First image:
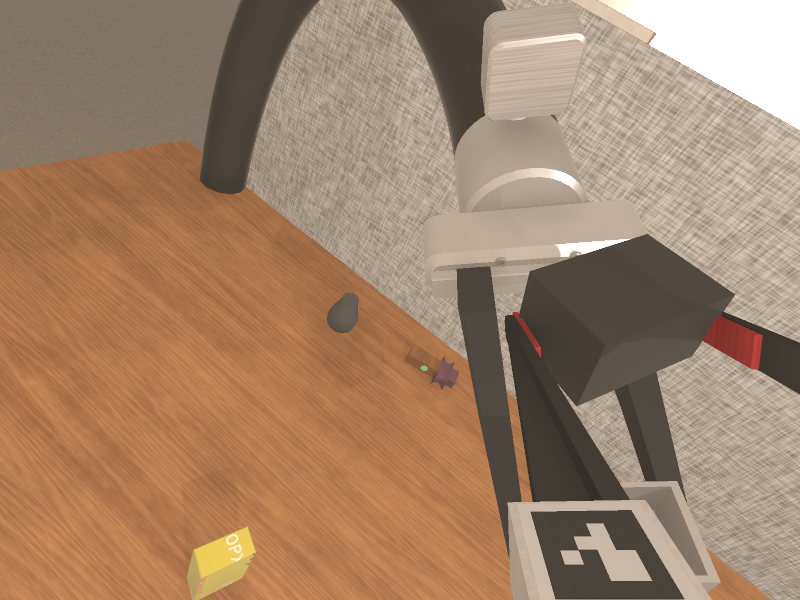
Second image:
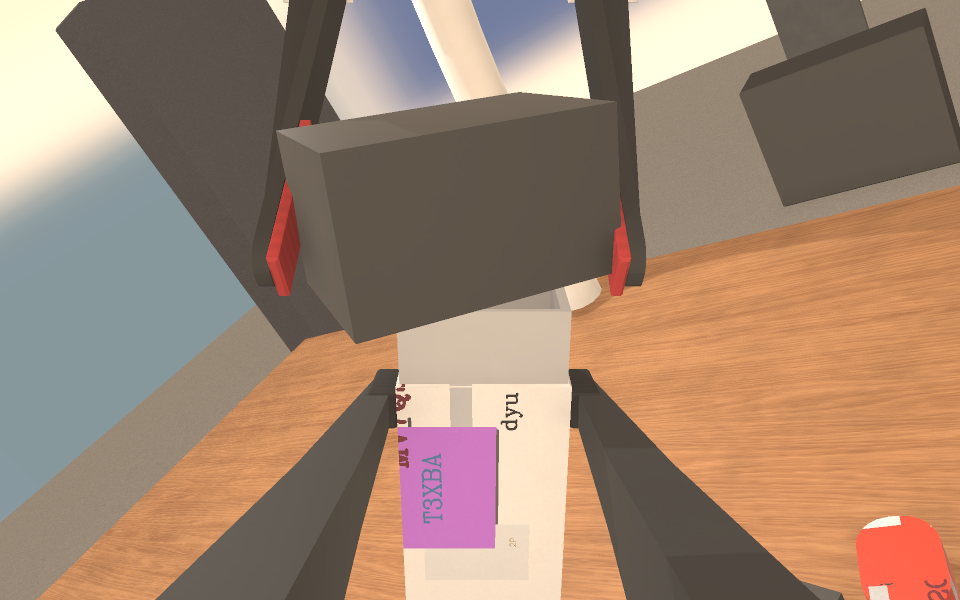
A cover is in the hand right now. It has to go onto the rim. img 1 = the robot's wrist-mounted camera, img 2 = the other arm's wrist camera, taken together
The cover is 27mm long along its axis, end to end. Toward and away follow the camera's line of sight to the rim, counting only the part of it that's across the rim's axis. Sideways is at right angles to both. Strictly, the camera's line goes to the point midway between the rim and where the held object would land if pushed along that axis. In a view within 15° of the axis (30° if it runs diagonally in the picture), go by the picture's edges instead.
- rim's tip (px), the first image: (621, 528)
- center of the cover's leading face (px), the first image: (600, 344)
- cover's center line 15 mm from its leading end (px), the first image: (615, 311)
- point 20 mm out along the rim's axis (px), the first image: (639, 498)
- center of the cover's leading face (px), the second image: (458, 278)
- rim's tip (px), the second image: (483, 290)
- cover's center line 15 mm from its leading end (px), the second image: (447, 190)
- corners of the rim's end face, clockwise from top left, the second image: (406, 272), (559, 272), (571, 311), (396, 311)
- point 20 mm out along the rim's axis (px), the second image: (483, 209)
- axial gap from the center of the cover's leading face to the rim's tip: 20.9 mm
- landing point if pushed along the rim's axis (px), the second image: (459, 388)
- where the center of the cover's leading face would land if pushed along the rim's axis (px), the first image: (588, 383)
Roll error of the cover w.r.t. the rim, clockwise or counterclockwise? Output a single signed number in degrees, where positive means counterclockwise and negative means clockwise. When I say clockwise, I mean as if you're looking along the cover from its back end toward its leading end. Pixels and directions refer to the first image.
25
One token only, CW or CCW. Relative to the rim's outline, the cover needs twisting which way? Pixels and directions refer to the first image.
CW
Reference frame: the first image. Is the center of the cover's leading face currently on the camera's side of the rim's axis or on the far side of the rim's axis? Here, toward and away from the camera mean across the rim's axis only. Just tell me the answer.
far side
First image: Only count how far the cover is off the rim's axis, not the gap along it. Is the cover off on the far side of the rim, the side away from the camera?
Yes
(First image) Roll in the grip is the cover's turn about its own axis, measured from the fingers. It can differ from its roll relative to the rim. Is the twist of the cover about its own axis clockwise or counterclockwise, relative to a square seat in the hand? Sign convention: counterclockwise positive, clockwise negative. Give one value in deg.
25
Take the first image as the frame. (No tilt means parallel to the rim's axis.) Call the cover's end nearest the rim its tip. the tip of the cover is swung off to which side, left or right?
left
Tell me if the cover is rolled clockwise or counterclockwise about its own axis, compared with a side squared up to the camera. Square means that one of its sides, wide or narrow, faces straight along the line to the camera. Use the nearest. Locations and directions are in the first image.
clockwise
